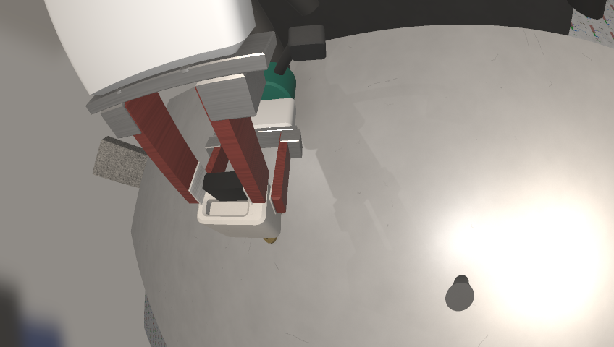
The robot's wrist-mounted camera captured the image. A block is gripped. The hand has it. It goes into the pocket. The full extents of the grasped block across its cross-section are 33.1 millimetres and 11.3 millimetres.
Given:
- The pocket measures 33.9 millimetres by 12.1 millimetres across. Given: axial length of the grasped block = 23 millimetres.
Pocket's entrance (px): [224, 205]
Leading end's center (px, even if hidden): [239, 193]
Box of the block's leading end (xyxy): [219, 185, 261, 200]
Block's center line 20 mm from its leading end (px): [227, 181]
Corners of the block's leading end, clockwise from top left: [221, 187], [261, 185], [260, 199], [219, 200]
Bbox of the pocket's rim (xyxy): [203, 197, 247, 214]
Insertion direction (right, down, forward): [0.05, 0.43, 0.90]
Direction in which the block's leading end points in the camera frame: [0.11, 0.43, 0.90]
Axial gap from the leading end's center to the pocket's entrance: 5.5 mm
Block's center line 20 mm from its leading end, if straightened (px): [228, 181]
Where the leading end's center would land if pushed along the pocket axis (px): [242, 196]
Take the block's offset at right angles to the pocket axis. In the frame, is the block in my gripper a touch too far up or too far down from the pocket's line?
up
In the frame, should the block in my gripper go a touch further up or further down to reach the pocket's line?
down
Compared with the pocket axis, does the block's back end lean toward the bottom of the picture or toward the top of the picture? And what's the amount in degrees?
Down, 0.2 deg
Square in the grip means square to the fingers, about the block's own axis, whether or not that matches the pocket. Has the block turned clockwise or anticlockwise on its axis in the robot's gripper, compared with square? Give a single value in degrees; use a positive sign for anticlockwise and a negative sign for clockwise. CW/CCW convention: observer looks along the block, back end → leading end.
0.0
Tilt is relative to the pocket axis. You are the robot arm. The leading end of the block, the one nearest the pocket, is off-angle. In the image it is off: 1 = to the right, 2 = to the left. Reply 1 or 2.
1
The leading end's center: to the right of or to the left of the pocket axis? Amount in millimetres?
Right, 13.0 mm
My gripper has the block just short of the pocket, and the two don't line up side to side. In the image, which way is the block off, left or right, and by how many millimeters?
Right, 13.0 mm
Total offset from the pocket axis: 15.1 mm
